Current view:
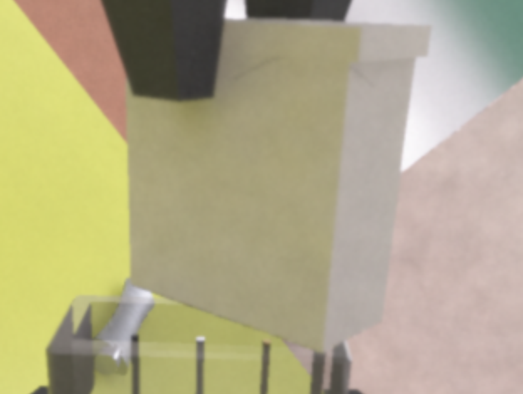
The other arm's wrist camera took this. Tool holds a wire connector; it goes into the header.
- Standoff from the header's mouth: 2.5 mm
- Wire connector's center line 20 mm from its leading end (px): [261, 56]
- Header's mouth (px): [200, 323]

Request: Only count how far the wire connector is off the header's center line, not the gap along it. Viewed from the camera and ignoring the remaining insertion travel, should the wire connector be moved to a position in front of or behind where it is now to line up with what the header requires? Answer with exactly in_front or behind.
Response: behind

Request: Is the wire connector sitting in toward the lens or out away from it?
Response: in
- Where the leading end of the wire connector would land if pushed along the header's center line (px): [248, 331]
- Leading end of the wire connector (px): [249, 304]
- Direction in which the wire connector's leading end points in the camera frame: [-0.01, 0.90, 0.43]
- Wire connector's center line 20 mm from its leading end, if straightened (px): [261, 56]

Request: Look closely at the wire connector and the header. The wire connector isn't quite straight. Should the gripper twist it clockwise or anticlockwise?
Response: anticlockwise
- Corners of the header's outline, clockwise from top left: [90, 301], [316, 308], [326, 348], [71, 339]

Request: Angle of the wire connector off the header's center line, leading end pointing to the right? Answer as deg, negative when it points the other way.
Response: 0
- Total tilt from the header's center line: 0°
